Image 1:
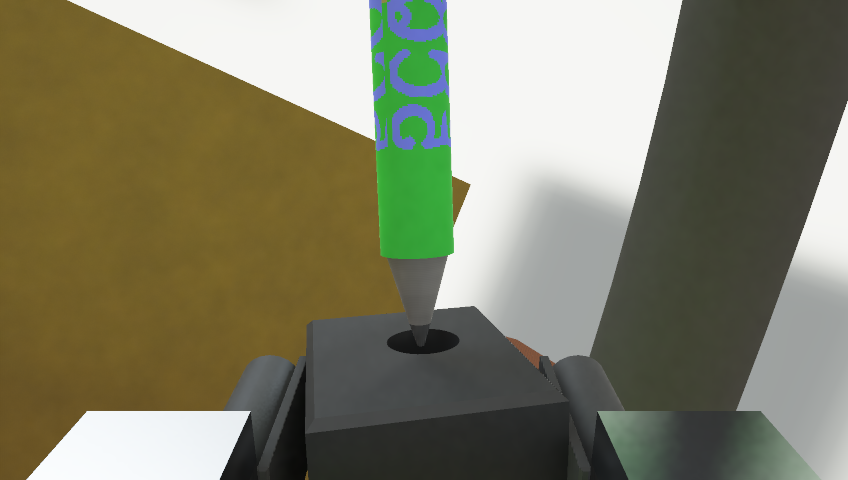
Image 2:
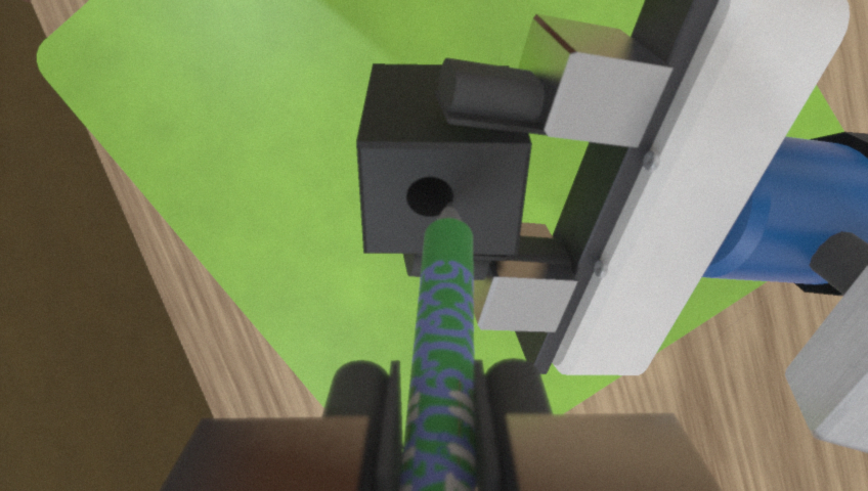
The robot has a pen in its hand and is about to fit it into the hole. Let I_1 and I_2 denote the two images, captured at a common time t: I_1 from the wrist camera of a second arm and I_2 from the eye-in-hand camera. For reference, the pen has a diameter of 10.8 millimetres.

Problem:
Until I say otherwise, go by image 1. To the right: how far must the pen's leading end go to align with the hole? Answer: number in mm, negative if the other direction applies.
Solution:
0
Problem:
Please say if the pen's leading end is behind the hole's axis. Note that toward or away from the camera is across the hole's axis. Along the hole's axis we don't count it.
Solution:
no
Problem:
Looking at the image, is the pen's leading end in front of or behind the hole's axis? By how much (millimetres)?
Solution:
in front, 5 mm
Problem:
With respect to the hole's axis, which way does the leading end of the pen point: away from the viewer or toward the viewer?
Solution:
toward
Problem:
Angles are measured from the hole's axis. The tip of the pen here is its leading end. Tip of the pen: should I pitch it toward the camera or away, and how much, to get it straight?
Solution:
Away, 3°
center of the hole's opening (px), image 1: (423,340)
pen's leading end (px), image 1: (420,345)
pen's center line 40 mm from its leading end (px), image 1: (410,70)
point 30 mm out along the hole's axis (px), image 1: (416,149)
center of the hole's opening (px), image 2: (429,197)
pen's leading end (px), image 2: (450,204)
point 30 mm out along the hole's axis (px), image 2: (430,277)
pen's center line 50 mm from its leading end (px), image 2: (443,359)
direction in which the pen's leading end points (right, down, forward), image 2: [0.05, -0.59, 0.80]
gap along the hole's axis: 1 mm
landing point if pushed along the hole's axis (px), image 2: (449,201)
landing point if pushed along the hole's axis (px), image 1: (421,352)
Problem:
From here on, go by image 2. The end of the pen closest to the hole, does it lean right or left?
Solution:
It leans right.
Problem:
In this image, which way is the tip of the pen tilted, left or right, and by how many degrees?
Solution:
Right, 3 degrees
